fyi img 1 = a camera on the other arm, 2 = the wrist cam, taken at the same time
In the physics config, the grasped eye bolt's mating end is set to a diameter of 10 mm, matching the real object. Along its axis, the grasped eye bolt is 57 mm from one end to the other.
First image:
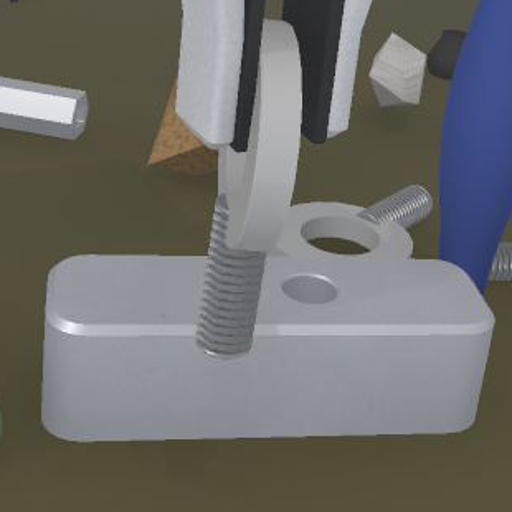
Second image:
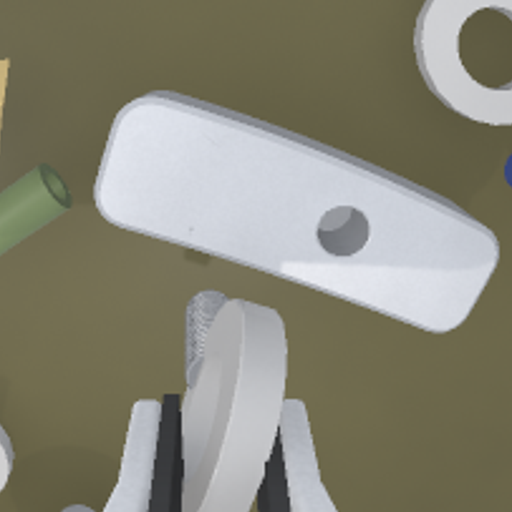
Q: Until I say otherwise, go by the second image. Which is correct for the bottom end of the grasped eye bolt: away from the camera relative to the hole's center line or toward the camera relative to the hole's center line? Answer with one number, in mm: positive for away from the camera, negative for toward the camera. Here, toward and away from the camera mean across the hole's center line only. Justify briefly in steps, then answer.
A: The second image: leading end at [209, 310], hole at [344, 232]
The first image: leading end at [223, 343], hole at [310, 288]
Let g be the gap along the axis, d the offset away from the second image's camera, and s the offset to the right in the second image
s ≈ -30.5 mm
In the second image it looks -1.3 mm out along the axis: 0.35 g + 0.87 d + 0.34 s = -1.3
In the first image it looks -11.3 mm out along the axis: 0.87 g - 0.33 d + 0.38 s = -11.3
Solving: g = 3.7 mm, d = 8.9 mm
Final answer: 8.9
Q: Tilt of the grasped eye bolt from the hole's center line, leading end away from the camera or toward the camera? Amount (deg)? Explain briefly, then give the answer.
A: If it were straight, the grasped eye bolt would be seen about 25° from end-on
It's seen about 25° from end-on
Its tail end leans 25 - 25 = 0°
Final answer: 0°
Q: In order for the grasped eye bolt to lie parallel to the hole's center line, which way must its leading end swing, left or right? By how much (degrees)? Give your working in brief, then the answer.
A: Leading end at [209, 310]
50 mm back along its center line: [222, 470]
If it were straight, that would be at [204, 470]
The difference has a component of 16.3 px right
At about 7.33 px/mm, that's 16.3 / 7.33 = 2.2 mm
Its tail end leans asin(2.2 / 50) = 3° that way, so its leading end points left
Final answer: Right, 3°
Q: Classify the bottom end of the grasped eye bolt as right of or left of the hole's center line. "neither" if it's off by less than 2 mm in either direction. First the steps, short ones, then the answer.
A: Leading end at [209, 310], hole at [344, 232]
Gap along the axis ≈ 3.6 mm
Pushed straight in, it lands at [209, 303]
Its miss has a component of 148.1 px left
Scale that way ≈ 4.85 px/mm
Offset = 148.1 / 4.85 = 30.5 mm
Final answer: Left
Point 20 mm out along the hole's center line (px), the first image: [322, 196]
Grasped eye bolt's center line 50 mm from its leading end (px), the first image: [266, 68]
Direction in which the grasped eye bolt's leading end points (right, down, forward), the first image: [-0.16, 0.93, 0.32]
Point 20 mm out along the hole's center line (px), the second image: [366, 267]
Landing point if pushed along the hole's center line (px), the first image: [221, 361]
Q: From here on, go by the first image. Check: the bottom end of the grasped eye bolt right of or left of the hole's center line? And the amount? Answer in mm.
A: Left, 14.6 mm
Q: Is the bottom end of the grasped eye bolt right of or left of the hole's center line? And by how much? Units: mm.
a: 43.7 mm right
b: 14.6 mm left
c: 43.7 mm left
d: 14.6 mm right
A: b
